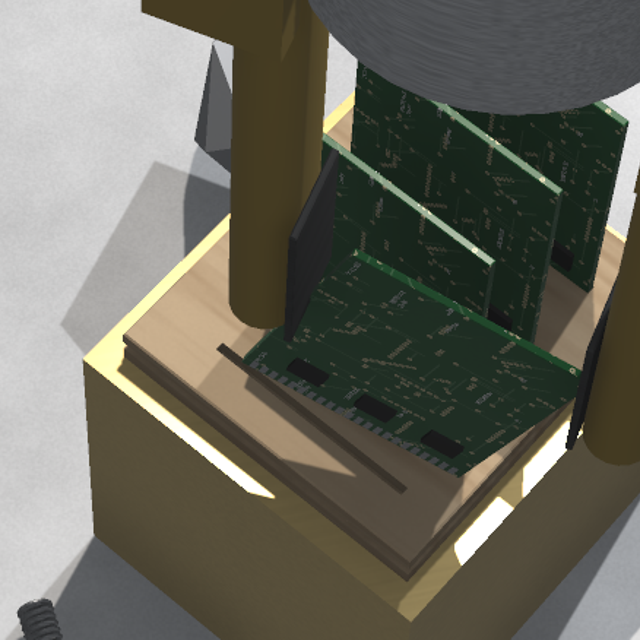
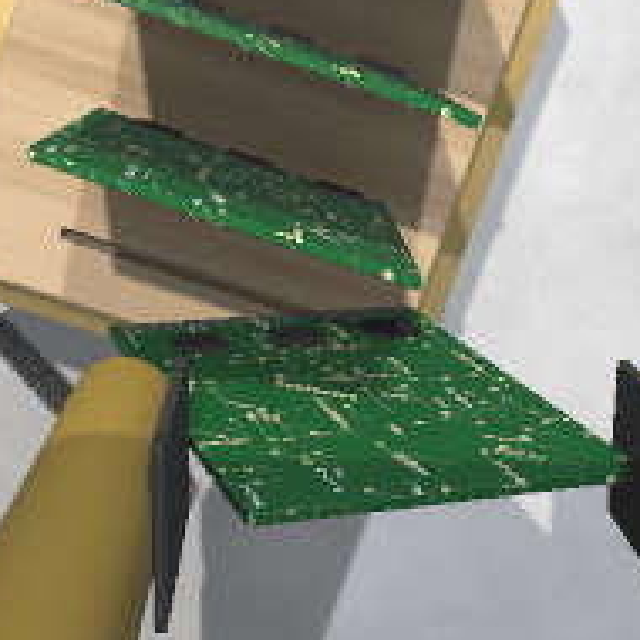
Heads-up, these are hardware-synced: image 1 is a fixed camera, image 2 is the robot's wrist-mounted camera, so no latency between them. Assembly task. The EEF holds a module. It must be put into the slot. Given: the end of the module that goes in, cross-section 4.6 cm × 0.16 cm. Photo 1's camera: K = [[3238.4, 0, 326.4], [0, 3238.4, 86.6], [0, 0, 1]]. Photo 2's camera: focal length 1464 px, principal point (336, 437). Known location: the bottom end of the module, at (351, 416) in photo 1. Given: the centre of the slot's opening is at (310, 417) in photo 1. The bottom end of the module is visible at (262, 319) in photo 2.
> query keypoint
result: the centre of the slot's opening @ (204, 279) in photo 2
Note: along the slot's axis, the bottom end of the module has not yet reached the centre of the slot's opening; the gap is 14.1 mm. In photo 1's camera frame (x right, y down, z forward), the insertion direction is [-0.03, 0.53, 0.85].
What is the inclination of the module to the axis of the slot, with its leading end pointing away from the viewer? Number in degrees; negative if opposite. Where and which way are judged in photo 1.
10.2

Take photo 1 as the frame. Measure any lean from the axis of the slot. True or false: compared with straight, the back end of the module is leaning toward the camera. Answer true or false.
true

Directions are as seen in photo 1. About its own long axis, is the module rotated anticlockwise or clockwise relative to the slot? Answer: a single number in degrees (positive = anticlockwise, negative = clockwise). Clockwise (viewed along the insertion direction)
18.1

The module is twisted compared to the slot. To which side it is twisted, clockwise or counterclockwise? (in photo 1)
Counterclockwise

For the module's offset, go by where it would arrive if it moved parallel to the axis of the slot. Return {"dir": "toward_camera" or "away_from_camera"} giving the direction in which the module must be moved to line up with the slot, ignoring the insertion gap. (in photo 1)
{"dir": "away_from_camera"}

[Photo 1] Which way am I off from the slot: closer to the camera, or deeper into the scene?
Closer to the camera.

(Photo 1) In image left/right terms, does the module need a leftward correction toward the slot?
Yes

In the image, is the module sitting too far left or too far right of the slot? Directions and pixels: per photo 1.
Right

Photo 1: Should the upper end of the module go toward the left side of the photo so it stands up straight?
Yes

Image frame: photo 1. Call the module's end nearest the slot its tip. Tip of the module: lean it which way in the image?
Right
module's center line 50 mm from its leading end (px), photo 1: (438, 346)
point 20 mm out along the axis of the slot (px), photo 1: (313, 370)
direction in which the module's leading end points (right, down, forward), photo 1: [-0.29, 0.33, 0.90]
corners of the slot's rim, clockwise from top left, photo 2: (62, 226), (347, 320), (343, 331), (59, 238)
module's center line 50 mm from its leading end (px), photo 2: (390, 436)
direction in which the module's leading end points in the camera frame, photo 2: [-0.34, -0.35, 0.87]
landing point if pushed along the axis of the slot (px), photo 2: (263, 301)
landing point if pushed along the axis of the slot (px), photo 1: (348, 449)
